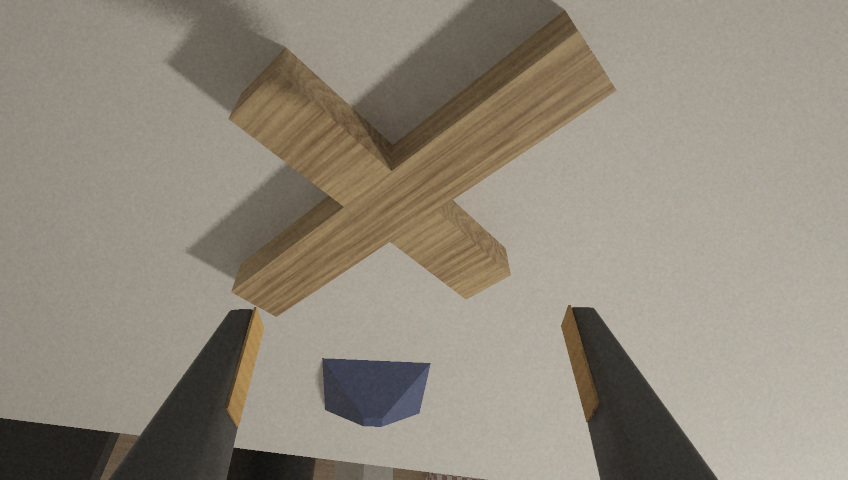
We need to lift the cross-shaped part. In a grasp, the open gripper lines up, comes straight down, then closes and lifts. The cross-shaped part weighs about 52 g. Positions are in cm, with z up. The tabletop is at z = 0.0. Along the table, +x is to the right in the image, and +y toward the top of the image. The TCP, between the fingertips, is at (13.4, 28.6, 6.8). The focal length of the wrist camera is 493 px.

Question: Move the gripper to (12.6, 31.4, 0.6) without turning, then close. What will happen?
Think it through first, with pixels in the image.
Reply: Open fingertips: (258, 99) and (513, 99)
Their height above the table: 0.6 cm
Way in: a finger hits the cross-shaped part at (254, 127).
Answer: A finger hits the cross-shaped part on the way in.

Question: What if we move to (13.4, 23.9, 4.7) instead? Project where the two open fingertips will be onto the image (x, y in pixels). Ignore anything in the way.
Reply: (304, 350) and (525, 348)

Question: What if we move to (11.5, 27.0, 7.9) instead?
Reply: (193, 388) and (490, 385)

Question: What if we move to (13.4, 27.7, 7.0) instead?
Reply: (266, 345) and (559, 343)

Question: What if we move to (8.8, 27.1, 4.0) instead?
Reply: (146, 276) and (394, 274)

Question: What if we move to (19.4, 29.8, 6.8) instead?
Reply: (498, 284) and (817, 282)

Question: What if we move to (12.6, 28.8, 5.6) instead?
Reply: (237, 278) and (526, 277)

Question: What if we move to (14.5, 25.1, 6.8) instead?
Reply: (321, 385) and (576, 382)

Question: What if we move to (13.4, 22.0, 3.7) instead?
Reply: (316, 354) and (514, 352)
